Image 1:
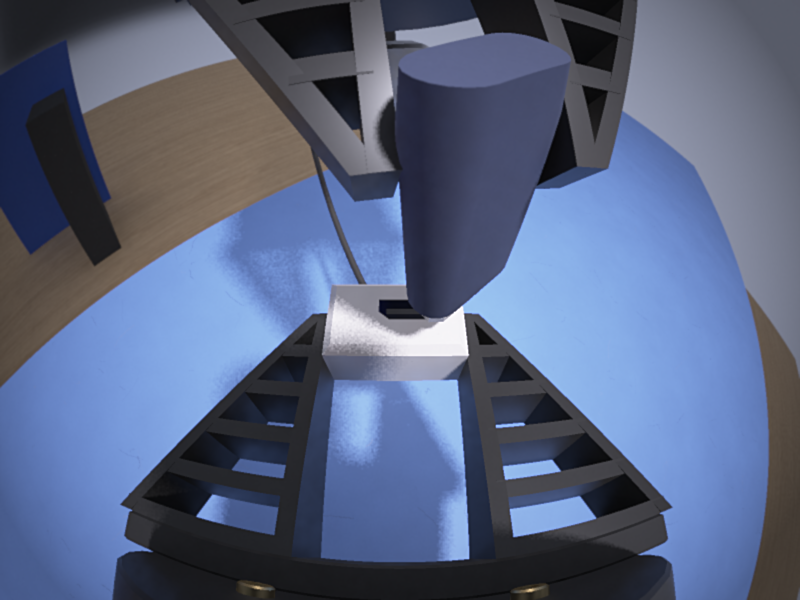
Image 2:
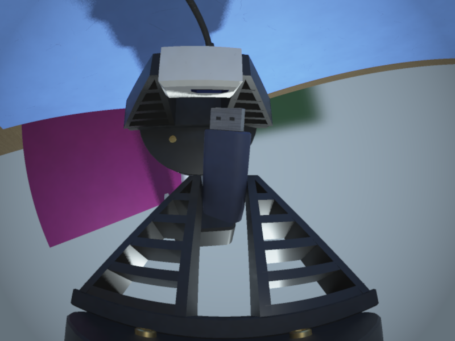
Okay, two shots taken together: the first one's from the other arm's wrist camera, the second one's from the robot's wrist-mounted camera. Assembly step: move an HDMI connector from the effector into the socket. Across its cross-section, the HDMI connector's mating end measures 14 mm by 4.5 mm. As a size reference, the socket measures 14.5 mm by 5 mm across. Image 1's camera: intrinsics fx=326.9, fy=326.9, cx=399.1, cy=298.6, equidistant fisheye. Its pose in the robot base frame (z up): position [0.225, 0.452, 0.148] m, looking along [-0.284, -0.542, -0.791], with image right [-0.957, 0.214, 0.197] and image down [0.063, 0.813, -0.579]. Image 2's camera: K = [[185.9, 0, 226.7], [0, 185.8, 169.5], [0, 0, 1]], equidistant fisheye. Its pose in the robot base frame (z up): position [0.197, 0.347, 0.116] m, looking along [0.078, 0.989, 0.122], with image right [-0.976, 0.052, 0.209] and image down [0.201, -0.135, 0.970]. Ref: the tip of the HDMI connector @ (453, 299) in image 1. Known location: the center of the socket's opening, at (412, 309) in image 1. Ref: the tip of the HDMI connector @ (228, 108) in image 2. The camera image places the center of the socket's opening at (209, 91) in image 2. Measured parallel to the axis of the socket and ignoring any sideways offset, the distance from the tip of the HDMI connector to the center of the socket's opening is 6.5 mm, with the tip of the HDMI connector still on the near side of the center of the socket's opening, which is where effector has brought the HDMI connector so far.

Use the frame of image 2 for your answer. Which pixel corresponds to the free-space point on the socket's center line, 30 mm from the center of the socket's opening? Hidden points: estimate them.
(210, 168)
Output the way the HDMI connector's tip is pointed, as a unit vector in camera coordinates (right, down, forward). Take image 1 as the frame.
[0.05, 0.45, 0.89]
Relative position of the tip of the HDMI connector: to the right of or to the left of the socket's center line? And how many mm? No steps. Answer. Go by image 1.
right, 7.9 mm
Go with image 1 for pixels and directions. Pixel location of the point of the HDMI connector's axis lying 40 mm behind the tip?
(487, 111)
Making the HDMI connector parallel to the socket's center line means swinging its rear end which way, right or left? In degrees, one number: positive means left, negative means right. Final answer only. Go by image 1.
-1.5
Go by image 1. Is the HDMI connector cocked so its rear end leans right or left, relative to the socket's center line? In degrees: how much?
left, 1.5°
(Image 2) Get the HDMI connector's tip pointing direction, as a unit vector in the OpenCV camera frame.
[0.06, -0.97, -0.24]
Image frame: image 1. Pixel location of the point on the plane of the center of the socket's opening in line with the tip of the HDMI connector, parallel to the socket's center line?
(449, 316)
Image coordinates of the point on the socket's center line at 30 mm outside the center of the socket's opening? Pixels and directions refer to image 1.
(419, 193)
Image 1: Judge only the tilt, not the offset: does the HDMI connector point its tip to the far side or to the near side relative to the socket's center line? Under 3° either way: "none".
far side
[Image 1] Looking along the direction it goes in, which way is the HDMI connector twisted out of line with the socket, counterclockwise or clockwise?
It's twisted 39.4° counterclockwise out of line.
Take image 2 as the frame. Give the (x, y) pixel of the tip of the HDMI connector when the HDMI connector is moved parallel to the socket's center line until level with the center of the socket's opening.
(228, 93)
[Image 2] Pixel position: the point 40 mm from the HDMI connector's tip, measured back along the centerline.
(222, 202)
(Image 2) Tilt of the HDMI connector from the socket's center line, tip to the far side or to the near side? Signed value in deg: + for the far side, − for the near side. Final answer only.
-7.6
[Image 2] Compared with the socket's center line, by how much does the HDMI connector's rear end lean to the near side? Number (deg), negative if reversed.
-7.6
